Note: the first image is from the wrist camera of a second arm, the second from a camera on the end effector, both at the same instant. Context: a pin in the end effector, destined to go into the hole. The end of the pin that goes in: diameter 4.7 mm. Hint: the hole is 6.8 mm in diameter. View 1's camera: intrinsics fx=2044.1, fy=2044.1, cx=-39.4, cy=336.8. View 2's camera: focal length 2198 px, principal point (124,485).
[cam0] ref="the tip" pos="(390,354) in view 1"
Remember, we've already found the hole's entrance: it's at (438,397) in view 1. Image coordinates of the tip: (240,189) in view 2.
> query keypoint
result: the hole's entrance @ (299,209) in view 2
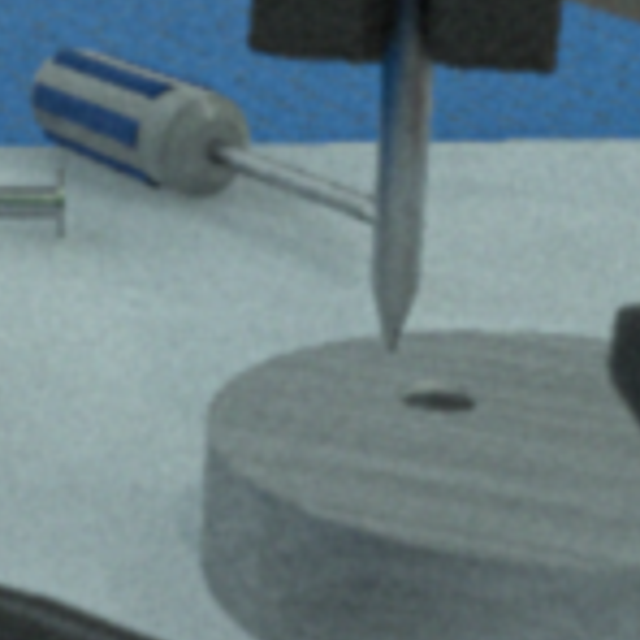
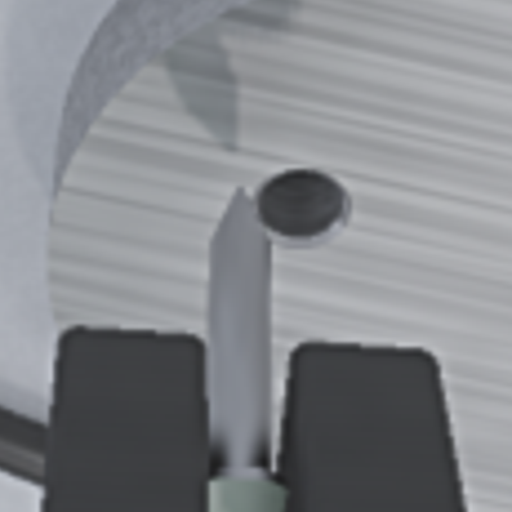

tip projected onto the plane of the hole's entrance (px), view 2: (240,169)
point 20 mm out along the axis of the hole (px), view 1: (453,185)
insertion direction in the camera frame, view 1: [0.01, 0.95, 0.31]
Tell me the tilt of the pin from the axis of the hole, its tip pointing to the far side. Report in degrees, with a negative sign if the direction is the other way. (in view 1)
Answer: 0
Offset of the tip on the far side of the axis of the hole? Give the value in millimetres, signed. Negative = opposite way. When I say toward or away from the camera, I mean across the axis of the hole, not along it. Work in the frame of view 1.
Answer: 4.0
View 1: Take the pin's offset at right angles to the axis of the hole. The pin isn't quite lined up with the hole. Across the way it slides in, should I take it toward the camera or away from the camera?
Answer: toward
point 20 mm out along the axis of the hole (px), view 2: (304,382)
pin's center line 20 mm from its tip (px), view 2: (239,365)
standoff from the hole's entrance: 2.5 mm
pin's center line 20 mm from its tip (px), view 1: (403,145)
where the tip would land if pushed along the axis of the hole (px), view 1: (389,379)
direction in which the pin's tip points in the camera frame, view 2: [0.04, -0.71, 0.70]
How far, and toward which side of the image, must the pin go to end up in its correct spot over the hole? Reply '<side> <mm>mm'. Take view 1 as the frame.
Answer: right 4.6mm
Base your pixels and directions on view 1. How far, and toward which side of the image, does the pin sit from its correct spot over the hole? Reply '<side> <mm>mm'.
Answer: left 4.6mm
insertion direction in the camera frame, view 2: [0.04, -0.71, 0.70]
